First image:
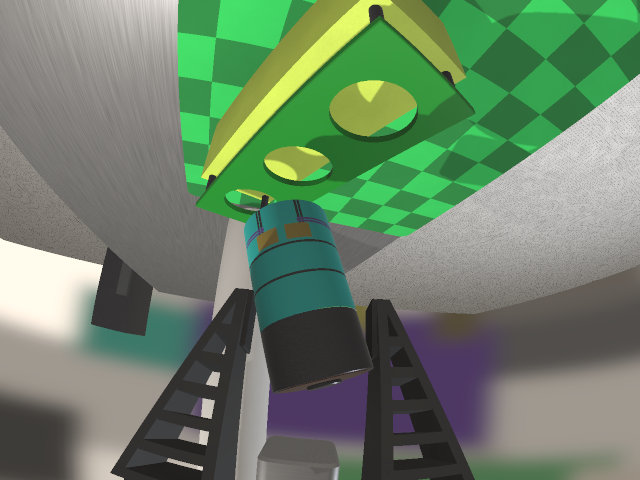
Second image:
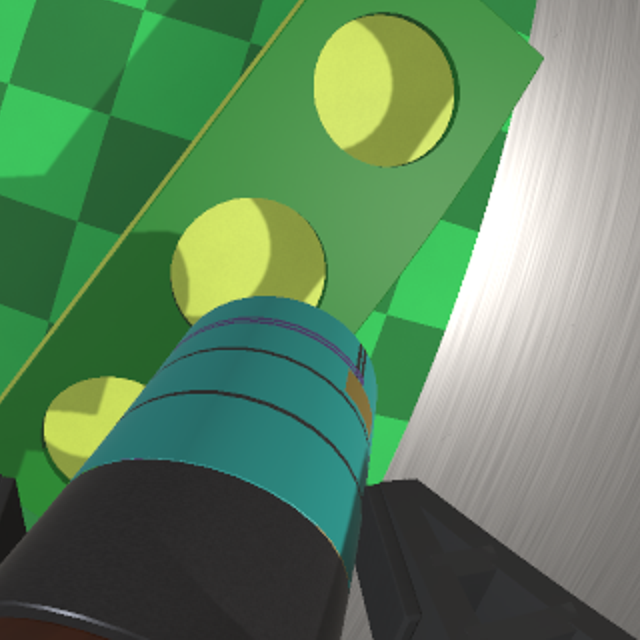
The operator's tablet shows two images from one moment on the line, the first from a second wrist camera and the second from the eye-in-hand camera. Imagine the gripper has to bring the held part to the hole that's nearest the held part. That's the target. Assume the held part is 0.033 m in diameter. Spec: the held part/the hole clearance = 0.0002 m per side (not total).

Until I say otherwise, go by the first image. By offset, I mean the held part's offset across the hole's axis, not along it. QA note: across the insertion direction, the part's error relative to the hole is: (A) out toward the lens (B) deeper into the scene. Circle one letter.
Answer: A

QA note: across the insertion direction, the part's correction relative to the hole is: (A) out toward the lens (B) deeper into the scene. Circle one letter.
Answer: B

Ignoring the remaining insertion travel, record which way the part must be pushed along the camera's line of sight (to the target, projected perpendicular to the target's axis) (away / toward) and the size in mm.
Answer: Away, 10.9 mm

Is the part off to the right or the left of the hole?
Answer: It's off to the left.

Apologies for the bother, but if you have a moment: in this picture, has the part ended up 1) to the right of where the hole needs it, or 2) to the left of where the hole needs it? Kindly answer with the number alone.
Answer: 2

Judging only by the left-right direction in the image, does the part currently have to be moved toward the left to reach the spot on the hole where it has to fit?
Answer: No

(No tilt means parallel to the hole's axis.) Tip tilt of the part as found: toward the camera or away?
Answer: As found, the tip is tilted 12° away from the camera.

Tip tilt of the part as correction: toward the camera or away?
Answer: As correction, the tip should be tilted 12° toward the camera.

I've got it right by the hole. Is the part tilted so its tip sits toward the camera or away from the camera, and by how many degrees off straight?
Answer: Tip away from the camera, 12°

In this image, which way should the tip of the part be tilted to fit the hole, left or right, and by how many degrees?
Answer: Right, 16 degrees
